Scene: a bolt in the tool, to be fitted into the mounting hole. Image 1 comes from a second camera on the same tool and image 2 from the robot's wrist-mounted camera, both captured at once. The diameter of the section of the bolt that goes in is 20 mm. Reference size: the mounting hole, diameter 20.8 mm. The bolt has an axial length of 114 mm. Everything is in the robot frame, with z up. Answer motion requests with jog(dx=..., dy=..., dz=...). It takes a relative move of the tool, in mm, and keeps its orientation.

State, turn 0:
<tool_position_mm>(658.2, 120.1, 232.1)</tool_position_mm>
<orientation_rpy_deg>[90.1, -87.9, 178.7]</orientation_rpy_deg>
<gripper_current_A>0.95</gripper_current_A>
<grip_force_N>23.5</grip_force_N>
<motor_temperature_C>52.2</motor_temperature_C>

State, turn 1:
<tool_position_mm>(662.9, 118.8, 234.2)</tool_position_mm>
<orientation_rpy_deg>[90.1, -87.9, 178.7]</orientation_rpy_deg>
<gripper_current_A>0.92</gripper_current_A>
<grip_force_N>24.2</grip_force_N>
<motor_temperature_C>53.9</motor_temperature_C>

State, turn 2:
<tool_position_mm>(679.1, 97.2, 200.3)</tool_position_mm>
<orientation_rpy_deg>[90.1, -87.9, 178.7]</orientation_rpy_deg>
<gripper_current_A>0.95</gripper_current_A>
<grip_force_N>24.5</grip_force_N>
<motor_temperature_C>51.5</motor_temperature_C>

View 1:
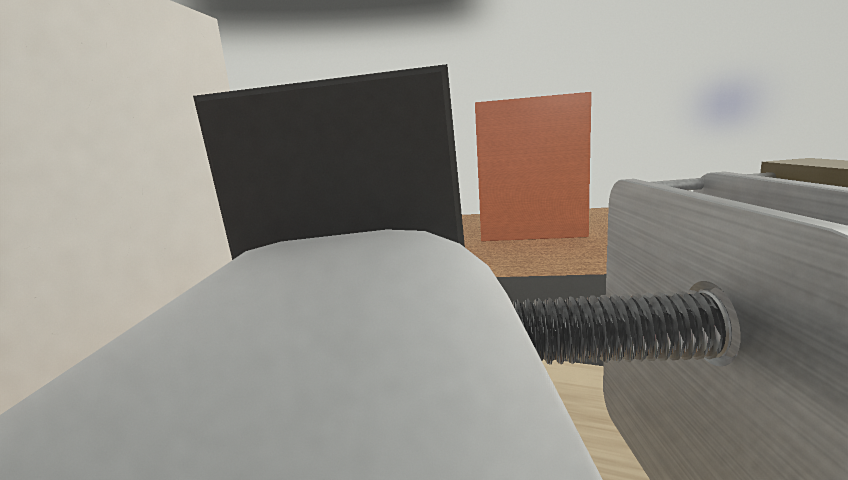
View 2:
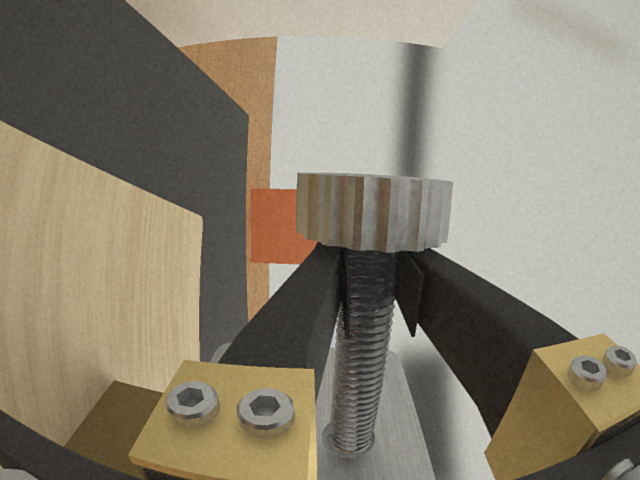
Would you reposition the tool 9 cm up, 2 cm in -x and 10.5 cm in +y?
jog(dx=-20.0, dy=105.0, dz=90.0)

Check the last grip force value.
24.5 N
